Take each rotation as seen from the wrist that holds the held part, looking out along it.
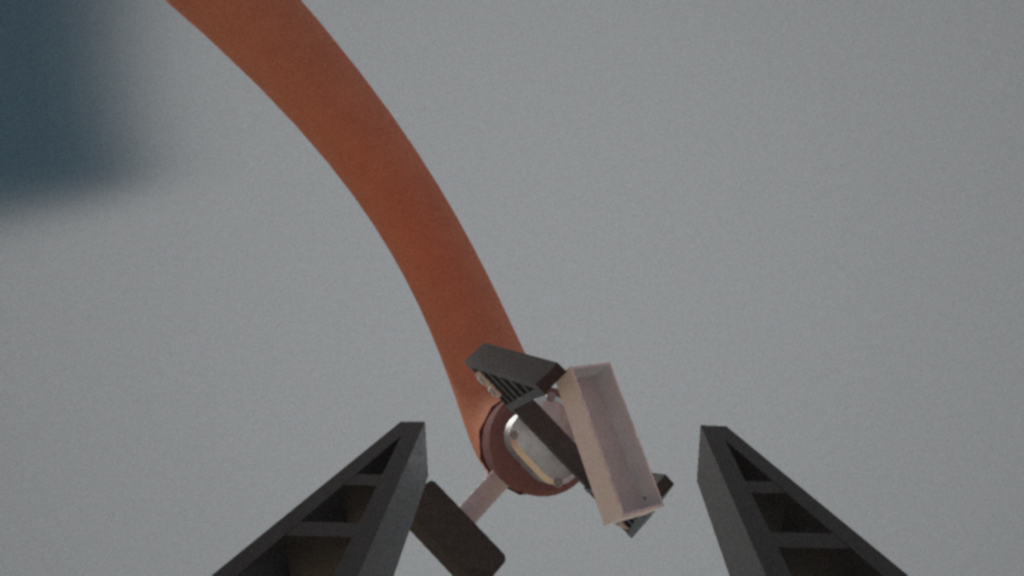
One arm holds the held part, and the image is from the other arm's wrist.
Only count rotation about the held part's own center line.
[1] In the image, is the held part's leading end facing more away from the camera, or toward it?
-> Toward
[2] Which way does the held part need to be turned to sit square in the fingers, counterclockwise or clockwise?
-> Clockwise
